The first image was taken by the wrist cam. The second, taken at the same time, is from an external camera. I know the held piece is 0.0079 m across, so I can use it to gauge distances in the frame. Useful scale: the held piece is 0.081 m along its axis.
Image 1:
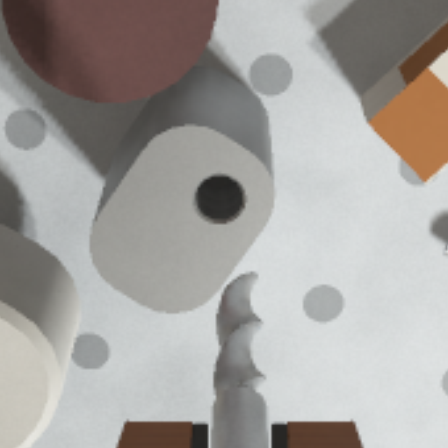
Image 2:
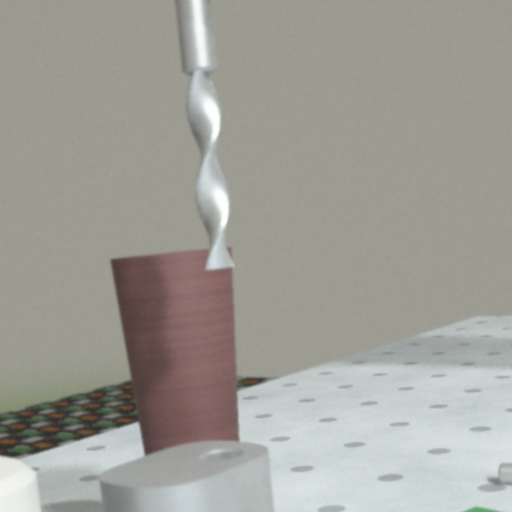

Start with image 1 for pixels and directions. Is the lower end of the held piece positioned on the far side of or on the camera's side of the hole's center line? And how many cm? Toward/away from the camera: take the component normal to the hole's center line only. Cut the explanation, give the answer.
Far side, 0.03 cm
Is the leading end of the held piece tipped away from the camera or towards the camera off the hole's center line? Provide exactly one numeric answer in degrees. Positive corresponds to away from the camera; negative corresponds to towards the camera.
0
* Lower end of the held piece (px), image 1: [239, 286]
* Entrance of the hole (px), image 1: [219, 198]
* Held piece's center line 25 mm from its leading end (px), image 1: [239, 349]
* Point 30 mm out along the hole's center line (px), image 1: [216, 253]
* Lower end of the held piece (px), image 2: [219, 267]
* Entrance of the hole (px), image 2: [221, 454]
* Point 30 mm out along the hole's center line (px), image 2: [208, 331]
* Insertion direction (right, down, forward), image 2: [0.10, 0.99, 0.14]
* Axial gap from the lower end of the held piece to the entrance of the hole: 4.47 cm
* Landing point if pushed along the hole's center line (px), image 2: [238, 453]
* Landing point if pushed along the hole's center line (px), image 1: [239, 200]
